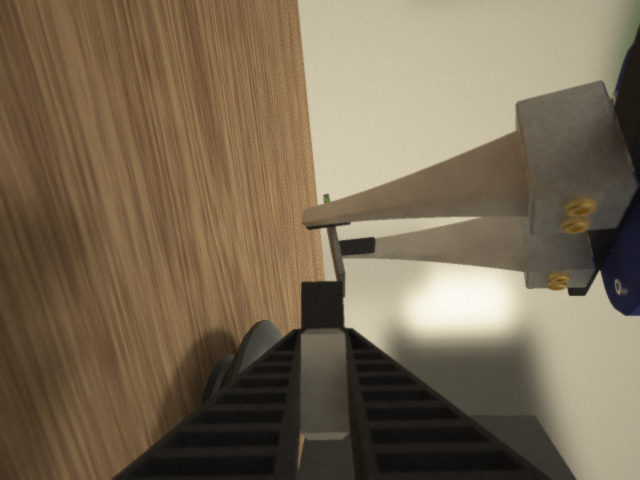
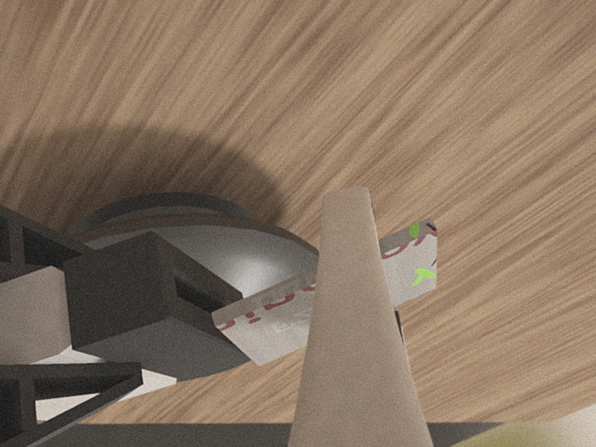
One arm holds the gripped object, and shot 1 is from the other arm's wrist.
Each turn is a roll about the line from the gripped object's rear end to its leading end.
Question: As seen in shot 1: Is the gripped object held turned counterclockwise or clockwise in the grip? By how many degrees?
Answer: 23° clockwise
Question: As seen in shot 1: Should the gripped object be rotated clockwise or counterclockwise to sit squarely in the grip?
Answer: counterclockwise
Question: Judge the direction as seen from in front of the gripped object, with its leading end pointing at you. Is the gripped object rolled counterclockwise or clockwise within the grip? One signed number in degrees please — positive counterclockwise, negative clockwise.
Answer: -23
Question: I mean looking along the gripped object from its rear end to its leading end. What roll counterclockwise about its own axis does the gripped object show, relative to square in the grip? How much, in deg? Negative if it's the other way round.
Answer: +23
